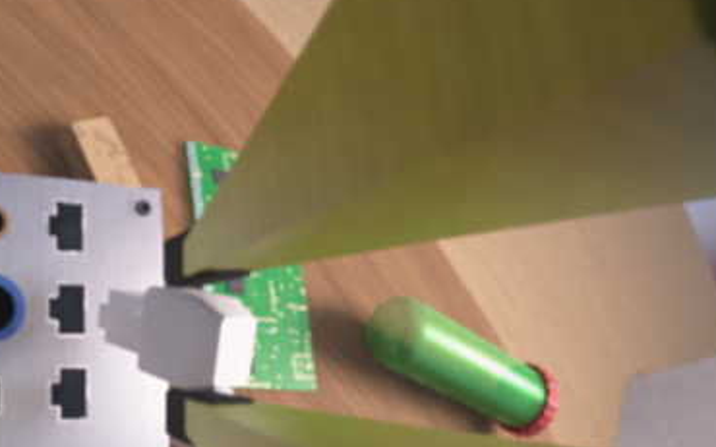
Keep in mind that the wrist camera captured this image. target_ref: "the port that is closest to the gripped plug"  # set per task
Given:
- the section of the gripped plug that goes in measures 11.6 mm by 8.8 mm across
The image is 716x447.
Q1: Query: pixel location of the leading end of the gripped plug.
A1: (118, 315)
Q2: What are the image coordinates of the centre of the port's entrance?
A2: (71, 309)
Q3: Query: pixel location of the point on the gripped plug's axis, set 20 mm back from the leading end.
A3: (178, 333)
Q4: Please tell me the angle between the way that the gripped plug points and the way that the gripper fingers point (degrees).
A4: 25.2°
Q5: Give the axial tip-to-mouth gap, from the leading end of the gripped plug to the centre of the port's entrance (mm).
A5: 14.8 mm
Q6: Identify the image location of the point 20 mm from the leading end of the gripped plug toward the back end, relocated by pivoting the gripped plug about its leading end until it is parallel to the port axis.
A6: (166, 305)
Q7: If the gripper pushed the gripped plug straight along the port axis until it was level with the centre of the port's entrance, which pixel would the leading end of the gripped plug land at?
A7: (90, 320)
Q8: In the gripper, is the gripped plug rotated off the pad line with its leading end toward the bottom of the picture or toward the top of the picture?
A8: up
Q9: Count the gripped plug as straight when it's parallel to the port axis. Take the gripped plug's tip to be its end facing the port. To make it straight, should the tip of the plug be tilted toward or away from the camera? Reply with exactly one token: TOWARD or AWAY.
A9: AWAY
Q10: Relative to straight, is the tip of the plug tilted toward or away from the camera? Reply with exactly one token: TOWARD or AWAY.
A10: TOWARD
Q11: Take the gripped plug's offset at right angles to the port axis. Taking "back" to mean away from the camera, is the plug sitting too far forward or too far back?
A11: too far back
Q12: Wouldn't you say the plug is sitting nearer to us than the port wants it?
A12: No
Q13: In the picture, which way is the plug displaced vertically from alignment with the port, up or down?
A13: Down
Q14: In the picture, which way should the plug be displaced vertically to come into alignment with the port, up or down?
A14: Up
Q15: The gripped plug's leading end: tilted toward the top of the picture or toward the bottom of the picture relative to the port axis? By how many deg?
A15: up, 16.9°
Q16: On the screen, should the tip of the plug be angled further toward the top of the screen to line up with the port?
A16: No
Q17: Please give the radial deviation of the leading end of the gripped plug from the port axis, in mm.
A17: 5.4 mm
